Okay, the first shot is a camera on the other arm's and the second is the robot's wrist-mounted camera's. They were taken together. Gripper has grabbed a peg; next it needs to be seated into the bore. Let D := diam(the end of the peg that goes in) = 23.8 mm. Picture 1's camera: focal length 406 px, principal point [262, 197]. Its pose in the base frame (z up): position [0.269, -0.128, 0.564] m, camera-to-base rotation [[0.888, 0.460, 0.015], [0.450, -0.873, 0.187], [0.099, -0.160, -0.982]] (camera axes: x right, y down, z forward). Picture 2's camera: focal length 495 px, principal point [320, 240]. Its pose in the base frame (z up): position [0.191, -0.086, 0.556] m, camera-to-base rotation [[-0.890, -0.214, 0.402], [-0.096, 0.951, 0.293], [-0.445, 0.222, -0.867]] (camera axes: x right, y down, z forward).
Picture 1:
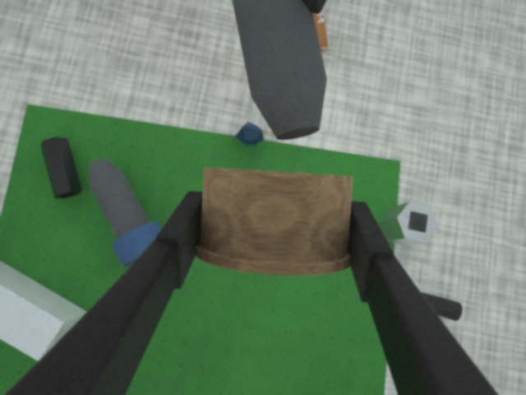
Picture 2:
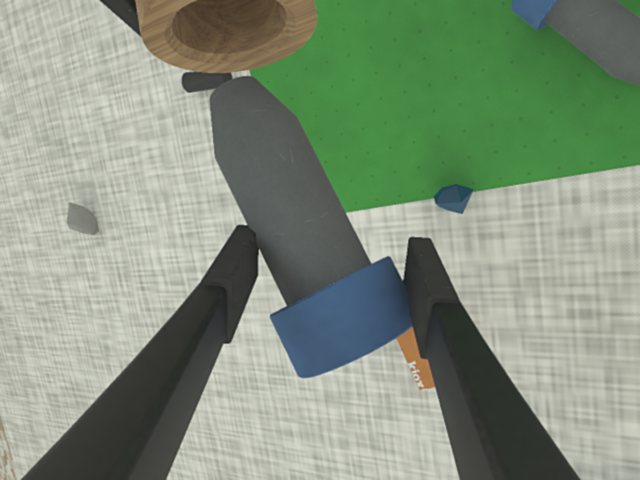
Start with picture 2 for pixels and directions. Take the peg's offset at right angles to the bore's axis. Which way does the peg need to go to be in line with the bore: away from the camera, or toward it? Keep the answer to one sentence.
It needs to go toward the camera.

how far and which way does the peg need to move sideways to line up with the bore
2.2 mm right

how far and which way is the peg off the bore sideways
2.2 mm left

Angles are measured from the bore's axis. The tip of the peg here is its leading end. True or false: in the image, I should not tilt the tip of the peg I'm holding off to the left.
True

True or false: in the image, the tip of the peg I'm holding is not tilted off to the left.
False
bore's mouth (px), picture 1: [278, 172]
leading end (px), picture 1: [297, 133]
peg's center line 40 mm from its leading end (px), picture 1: [272, 9]
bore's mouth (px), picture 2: [232, 32]
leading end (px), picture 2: [233, 91]
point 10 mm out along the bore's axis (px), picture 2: [238, 70]
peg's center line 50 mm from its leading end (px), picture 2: [318, 262]
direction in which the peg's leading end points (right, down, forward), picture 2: [-0.44, -0.89, 0.08]
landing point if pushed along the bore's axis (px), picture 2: [226, 47]
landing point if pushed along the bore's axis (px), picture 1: [295, 173]

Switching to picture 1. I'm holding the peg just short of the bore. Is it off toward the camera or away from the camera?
It's off away from the camera.
